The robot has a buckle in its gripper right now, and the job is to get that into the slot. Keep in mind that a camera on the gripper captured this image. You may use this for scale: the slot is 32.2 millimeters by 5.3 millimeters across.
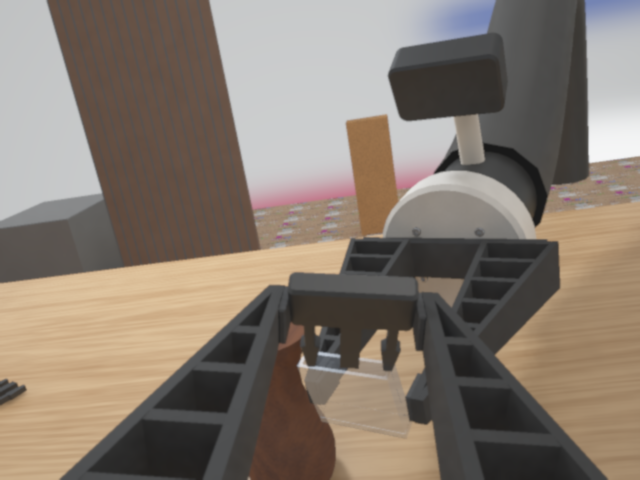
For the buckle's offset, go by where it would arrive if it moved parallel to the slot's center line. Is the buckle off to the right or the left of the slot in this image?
The right
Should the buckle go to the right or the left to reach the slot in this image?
The left
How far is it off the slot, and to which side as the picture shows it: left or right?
1.9 mm to the right
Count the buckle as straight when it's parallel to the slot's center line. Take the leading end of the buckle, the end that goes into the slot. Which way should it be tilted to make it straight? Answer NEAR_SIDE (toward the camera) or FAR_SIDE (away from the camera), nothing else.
NEAR_SIDE
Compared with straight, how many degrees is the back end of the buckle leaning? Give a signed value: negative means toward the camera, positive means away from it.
-20°
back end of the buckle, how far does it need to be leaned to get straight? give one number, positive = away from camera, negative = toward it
+20°
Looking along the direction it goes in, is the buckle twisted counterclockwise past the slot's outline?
Yes.
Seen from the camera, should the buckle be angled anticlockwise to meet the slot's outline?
No
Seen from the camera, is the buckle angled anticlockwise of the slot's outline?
Yes
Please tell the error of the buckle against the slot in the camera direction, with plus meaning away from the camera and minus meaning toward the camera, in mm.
-5.0 mm
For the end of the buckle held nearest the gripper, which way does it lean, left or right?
right
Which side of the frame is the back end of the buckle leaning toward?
Right
